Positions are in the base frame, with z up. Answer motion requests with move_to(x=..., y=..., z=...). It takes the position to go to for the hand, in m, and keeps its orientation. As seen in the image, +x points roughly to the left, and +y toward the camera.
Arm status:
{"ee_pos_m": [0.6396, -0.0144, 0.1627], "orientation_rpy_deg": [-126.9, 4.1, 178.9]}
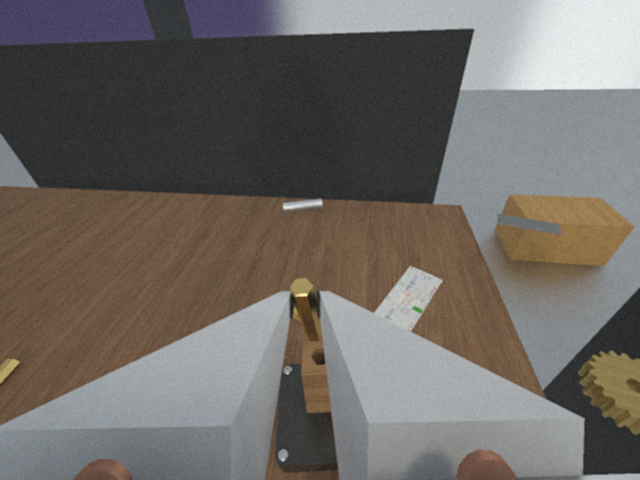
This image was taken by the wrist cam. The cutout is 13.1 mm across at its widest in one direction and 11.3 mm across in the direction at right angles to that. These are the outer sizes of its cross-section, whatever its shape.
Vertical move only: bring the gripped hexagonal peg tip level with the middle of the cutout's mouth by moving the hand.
move_to(x=0.6396, y=-0.0144, z=0.1417)
